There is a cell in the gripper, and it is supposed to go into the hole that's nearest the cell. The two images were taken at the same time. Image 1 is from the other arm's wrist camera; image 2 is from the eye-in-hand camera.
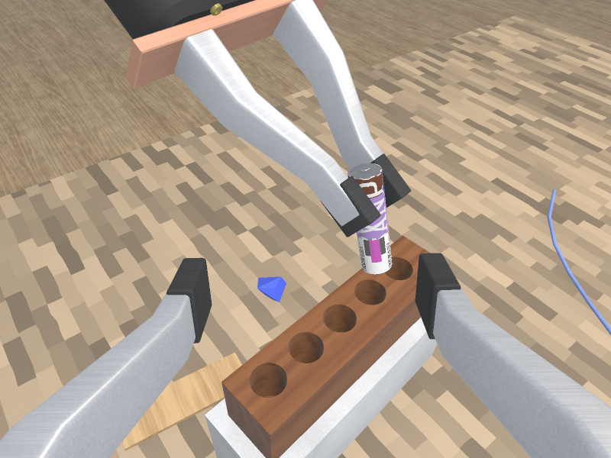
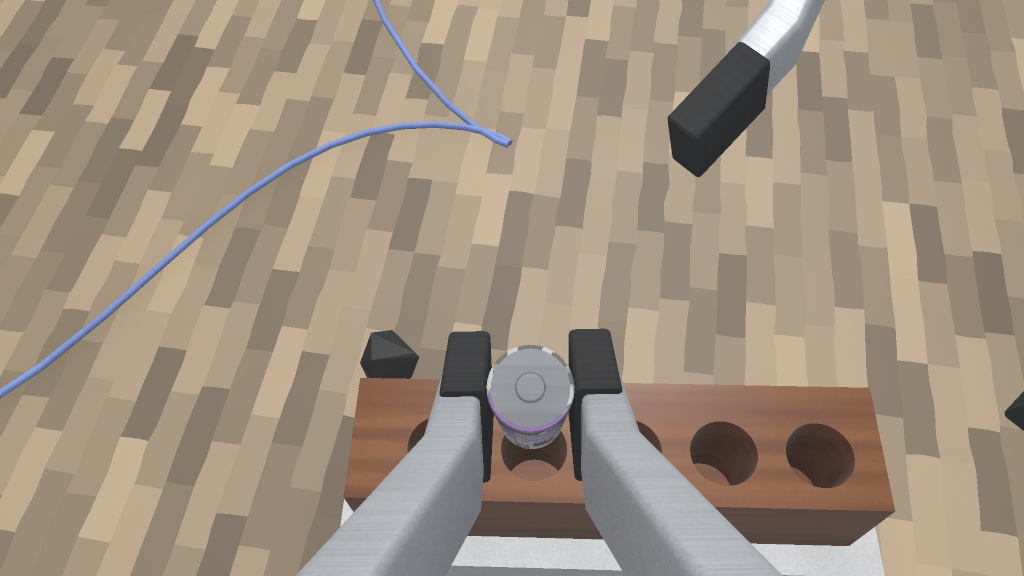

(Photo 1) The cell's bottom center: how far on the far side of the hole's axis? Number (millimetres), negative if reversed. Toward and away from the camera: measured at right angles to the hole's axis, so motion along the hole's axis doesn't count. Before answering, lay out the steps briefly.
Photo 1: bottom at (376, 265), hole at (370, 291)
Photo 2: bottom at (531, 416), hole at (534, 448)
Let g be the gap along the axis, d the offset away from photo 1's camera, and s the offset to the right in photo 1
s ≈ 0.4 mm
In photo 1 it looks 12.9 mm out along the axis: 0.63 g + 0.78 d = 12.9
In photo 2 it looks -0.5 mm across the axis (right is positive): -0.88 d - 0.47 s = -0.5
Solving: g = 20.0 mm, d = 0.4 mm
Answer: 0.4
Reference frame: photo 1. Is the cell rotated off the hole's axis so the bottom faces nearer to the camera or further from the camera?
Nearer
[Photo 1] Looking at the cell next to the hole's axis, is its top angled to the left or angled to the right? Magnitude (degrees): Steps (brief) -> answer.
Bottom at (376, 265)
50 mm back along its center line: (364, 170)
If it were straight, that would be at (394, 181)
The difference has a component of 31.8 px to the left
At about 2.5 px/mm, that's 31.8 / 2.5 = 12.7 mm
Its top leans asin(12.7 / 50) = 15° that way, so its bottom points to the right
Answer: Left, 15 deg
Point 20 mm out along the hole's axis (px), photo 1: (375, 265)
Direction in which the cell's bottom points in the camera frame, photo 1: [0.19, 0.82, 0.54]
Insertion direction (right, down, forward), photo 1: [-0.03, 0.71, 0.70]
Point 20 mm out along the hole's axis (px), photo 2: (533, 417)
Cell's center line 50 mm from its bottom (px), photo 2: (530, 387)
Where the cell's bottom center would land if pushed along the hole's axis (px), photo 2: (532, 447)
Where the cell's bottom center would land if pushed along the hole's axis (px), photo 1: (371, 291)
